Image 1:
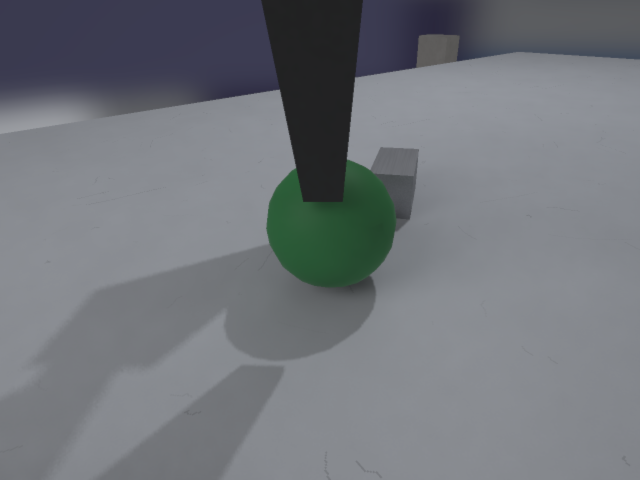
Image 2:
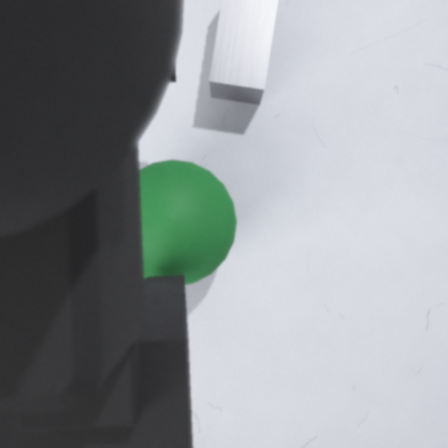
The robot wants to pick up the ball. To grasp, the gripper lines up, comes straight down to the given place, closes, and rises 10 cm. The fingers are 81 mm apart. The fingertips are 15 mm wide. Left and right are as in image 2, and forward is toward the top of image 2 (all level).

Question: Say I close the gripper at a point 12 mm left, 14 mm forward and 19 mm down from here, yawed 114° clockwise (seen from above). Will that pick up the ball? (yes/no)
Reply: no
